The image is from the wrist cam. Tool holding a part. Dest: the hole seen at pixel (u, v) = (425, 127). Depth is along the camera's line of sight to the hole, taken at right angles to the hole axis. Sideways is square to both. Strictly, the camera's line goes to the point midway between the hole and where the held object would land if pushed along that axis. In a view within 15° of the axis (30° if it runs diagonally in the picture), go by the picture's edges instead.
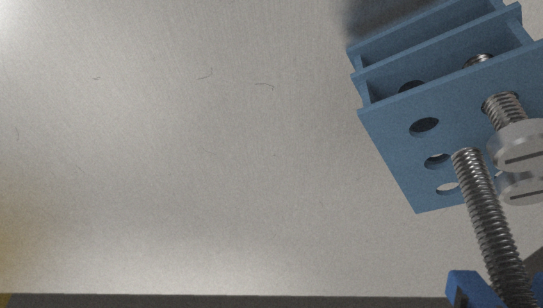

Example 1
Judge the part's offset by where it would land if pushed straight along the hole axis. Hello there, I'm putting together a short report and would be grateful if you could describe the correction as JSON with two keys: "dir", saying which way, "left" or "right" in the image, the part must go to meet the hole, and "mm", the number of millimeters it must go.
{"dir": "left", "mm": 9.5}

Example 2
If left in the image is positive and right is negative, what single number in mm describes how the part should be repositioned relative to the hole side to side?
+9.5 mm

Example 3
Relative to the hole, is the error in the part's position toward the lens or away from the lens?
Away from the lens

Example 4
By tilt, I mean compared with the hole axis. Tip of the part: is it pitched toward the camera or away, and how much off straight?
Toward, 5°

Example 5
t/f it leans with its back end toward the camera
false

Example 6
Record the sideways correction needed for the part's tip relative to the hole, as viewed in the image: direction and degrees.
Left, 3°

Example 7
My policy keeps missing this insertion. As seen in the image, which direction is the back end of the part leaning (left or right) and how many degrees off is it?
Left, 3 degrees
